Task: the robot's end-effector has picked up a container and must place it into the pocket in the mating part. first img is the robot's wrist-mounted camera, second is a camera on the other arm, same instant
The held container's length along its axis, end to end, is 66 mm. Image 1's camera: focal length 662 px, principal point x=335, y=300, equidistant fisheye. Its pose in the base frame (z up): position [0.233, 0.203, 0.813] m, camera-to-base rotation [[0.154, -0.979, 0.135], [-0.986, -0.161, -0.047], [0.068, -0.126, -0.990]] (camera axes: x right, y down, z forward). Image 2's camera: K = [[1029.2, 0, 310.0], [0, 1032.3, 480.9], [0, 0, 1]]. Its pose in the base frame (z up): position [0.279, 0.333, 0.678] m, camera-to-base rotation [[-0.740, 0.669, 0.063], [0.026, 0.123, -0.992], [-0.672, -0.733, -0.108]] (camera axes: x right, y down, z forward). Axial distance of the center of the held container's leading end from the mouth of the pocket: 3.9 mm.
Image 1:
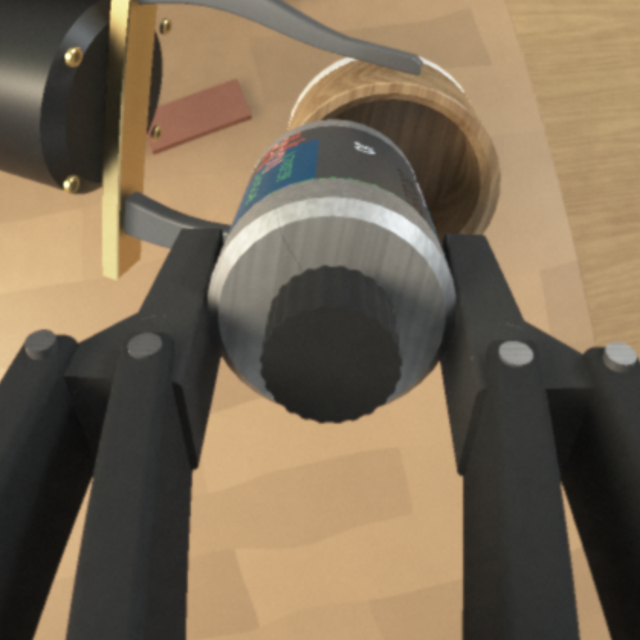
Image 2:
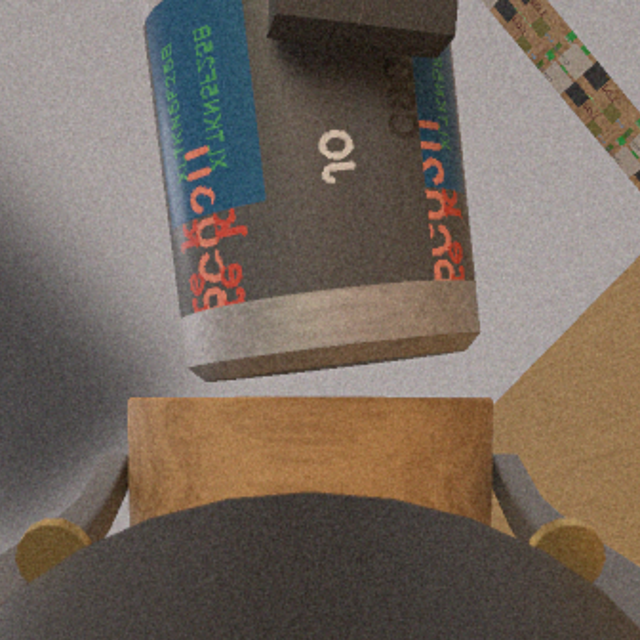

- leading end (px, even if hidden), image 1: x=333, y=200
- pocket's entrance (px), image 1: x=390, y=190
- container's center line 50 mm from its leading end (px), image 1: x=331, y=309
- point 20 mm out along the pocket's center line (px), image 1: x=397, y=232
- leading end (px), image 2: x=335, y=366
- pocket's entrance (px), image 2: x=310, y=397
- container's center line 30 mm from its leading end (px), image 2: x=307, y=128
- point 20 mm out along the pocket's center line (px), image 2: x=310, y=254
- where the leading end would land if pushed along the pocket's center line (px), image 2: x=335, y=397
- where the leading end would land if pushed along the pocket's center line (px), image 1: x=333, y=192
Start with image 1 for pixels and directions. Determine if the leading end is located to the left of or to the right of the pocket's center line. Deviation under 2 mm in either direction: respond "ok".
left
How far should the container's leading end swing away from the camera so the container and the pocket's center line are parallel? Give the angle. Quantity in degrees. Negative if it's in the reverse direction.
-7
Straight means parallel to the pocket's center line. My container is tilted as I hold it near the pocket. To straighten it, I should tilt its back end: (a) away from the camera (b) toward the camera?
a
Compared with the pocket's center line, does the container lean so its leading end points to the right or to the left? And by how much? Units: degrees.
left, 1°
